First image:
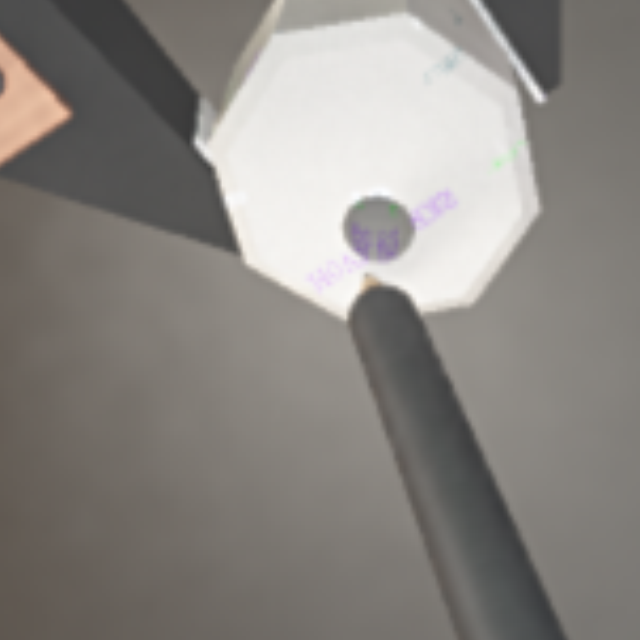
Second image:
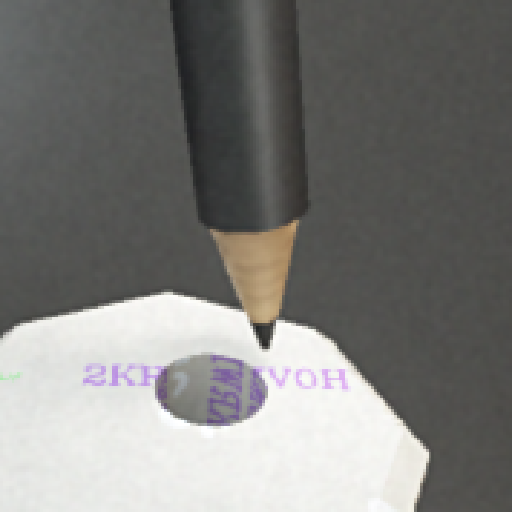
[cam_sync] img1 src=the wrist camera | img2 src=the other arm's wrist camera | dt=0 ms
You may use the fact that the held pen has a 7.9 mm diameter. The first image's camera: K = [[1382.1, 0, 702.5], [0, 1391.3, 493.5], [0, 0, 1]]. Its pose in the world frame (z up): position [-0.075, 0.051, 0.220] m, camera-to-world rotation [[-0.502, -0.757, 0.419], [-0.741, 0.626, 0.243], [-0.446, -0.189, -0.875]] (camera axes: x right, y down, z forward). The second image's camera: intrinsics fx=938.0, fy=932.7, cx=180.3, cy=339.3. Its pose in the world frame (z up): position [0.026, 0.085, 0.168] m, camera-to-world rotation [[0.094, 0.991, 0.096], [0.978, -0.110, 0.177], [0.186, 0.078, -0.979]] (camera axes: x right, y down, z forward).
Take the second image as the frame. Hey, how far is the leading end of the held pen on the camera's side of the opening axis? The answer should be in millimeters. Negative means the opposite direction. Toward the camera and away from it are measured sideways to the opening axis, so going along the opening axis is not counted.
-3.9
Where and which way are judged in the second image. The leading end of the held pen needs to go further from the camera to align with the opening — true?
no
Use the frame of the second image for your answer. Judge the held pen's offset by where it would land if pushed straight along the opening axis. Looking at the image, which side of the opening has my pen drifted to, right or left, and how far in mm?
Right, 3.9 mm
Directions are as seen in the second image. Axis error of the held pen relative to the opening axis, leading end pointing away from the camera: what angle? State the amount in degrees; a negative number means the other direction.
-4
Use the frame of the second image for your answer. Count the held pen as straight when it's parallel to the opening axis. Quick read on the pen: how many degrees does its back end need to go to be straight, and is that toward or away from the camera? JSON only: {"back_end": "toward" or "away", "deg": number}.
{"back_end": "toward", "deg": 4}
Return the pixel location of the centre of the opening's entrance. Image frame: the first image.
[378, 229]
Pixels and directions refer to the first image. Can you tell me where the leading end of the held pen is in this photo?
[366, 275]
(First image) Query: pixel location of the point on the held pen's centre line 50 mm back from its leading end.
[452, 489]
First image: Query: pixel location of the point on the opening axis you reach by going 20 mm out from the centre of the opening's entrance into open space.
[375, 300]
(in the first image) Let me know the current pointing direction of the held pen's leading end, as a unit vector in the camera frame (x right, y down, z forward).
[-0.35, -0.51, 0.79]
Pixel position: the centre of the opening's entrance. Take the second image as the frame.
[210, 388]
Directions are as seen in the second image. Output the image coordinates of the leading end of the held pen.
[265, 347]
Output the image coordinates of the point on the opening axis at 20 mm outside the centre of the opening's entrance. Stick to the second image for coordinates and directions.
[224, 146]
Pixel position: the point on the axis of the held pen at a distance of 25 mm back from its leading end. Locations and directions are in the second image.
[234, 20]
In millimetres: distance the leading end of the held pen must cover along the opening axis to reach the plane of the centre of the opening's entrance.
1.3 mm
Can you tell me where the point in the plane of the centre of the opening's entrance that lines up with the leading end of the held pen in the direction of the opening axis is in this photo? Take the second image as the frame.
[264, 360]
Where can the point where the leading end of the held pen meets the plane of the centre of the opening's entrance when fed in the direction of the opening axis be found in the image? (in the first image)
[366, 271]
